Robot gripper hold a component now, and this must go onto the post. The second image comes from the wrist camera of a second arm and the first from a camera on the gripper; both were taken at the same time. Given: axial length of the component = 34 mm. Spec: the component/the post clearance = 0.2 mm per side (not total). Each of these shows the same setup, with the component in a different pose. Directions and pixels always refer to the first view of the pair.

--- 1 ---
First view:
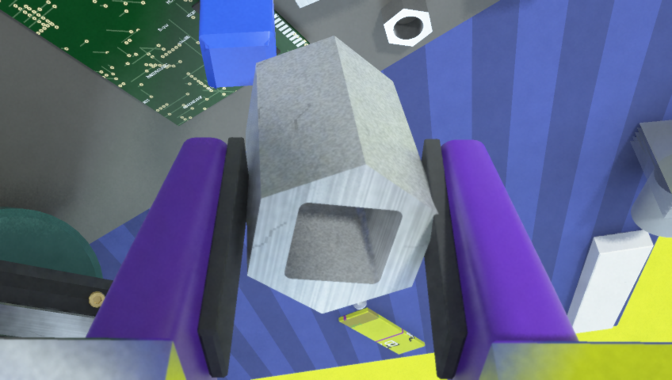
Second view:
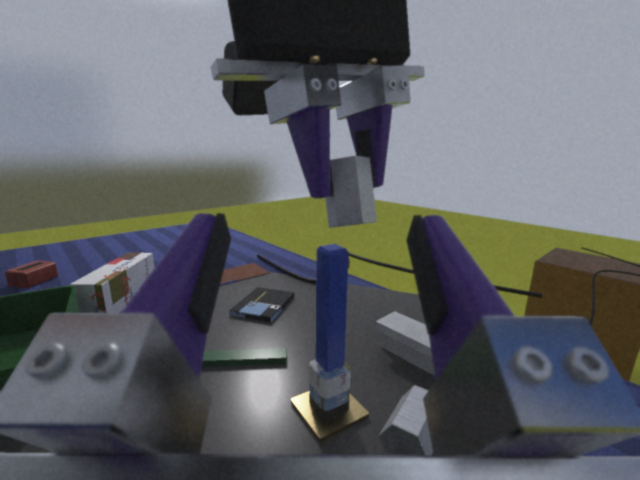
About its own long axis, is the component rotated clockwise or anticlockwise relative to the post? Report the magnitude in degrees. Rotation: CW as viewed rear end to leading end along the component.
13 degrees clockwise
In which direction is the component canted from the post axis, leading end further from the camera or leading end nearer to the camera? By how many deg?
16 degrees further
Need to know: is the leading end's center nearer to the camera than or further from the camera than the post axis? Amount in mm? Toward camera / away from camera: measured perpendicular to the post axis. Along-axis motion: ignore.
0.5 mm nearer
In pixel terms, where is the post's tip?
[240, 67]
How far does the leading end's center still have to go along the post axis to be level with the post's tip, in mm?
10.3 mm

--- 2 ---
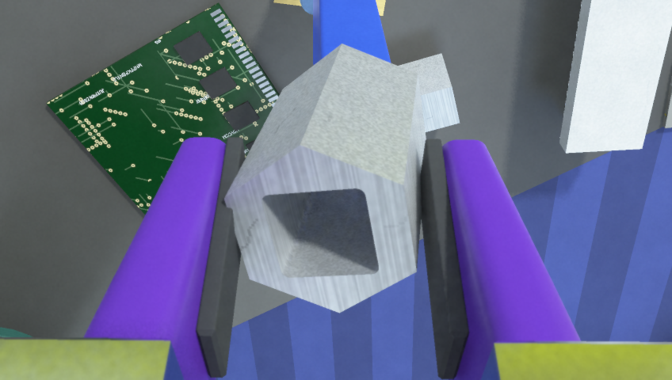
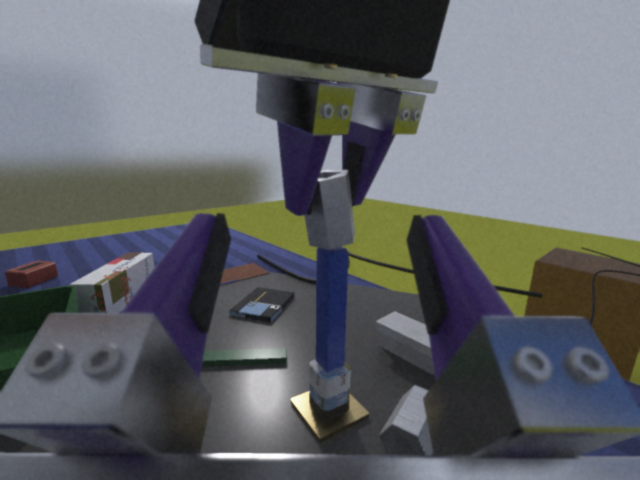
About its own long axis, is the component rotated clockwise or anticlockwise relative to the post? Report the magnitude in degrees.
18 degrees anticlockwise
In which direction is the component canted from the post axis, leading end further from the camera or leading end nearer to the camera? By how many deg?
2 degrees further
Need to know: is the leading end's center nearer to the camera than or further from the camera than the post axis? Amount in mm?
0.0 mm
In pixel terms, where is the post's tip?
[353, 106]
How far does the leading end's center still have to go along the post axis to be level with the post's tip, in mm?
4.0 mm

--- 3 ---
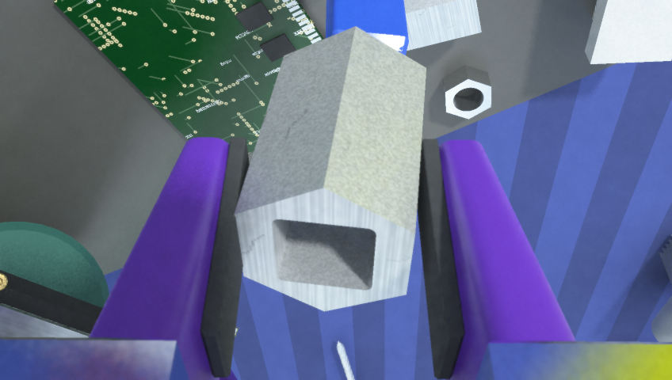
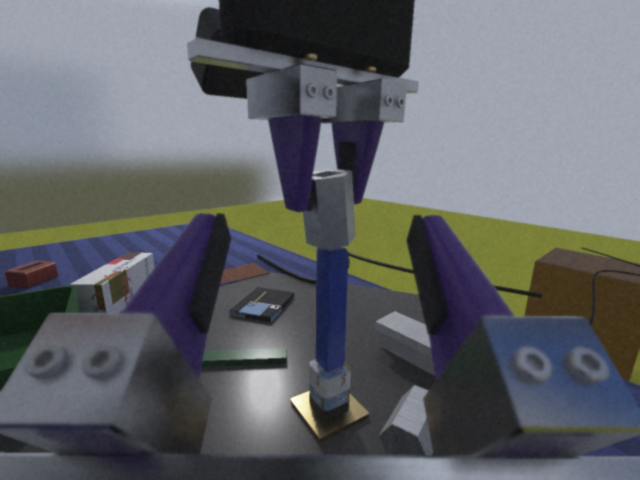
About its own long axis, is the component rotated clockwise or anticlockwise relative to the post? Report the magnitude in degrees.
7 degrees anticlockwise
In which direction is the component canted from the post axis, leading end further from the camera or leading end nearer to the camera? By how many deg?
1 degree further
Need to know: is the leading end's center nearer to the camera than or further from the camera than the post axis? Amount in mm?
1.1 mm further
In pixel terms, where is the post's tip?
[365, 70]
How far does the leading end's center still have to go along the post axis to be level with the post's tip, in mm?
4.4 mm

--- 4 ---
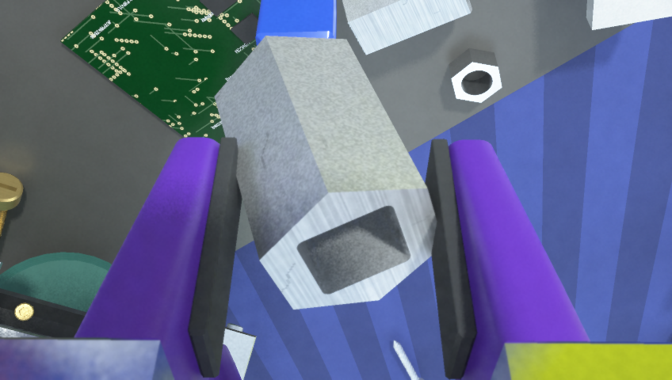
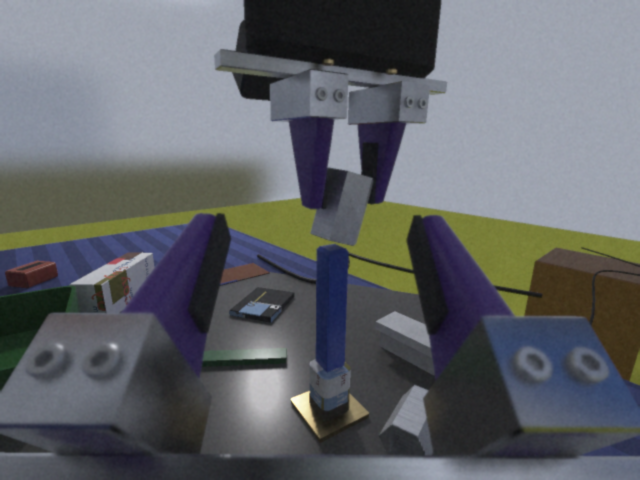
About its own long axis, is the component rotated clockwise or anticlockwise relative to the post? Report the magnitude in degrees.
15 degrees anticlockwise
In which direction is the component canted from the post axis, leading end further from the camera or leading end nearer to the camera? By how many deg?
2 degrees further
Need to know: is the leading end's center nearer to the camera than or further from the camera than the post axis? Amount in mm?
1.7 mm further
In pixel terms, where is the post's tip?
[296, 70]
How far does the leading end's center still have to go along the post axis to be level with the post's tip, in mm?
4.8 mm

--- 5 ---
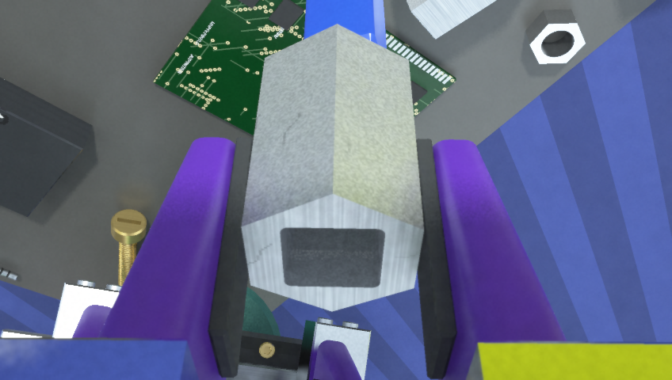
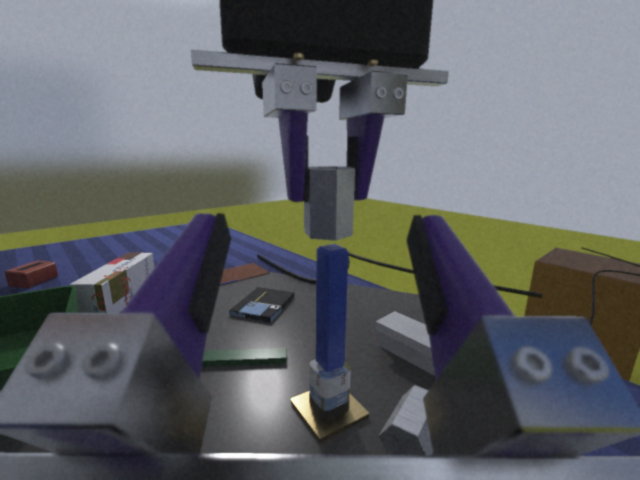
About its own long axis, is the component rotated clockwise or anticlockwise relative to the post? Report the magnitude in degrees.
16 degrees clockwise
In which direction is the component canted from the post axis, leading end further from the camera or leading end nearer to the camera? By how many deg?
1 degree nearer
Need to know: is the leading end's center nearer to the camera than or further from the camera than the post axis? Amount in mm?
2.3 mm nearer
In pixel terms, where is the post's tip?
[347, 75]
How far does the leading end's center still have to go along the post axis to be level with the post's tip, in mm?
6.7 mm

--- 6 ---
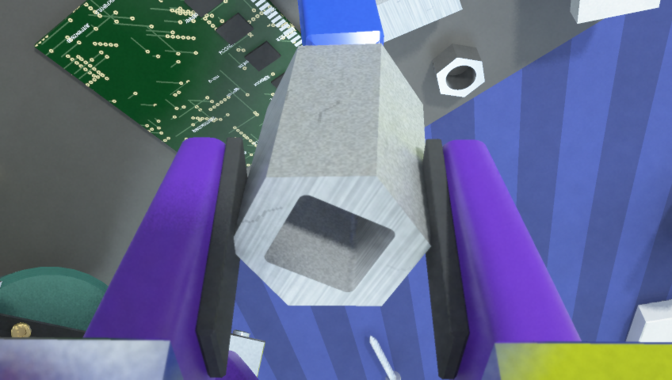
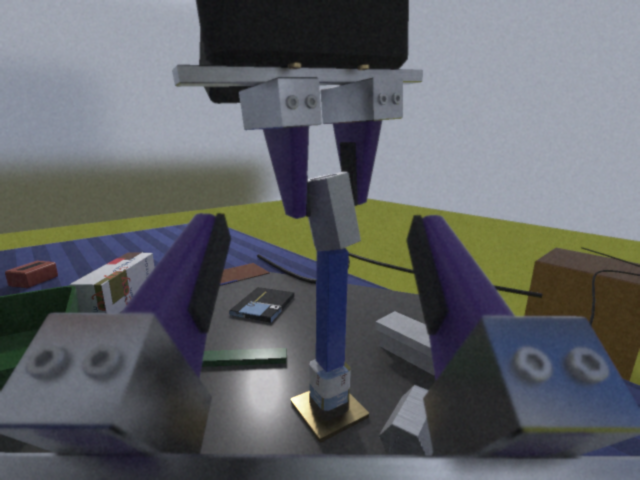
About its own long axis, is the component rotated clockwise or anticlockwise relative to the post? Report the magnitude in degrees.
26 degrees clockwise
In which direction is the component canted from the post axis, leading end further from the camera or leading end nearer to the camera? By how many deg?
10 degrees further
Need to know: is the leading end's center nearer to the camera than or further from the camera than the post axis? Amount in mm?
4.4 mm further
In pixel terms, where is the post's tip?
[345, 71]
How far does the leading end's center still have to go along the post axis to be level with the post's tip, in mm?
3.3 mm
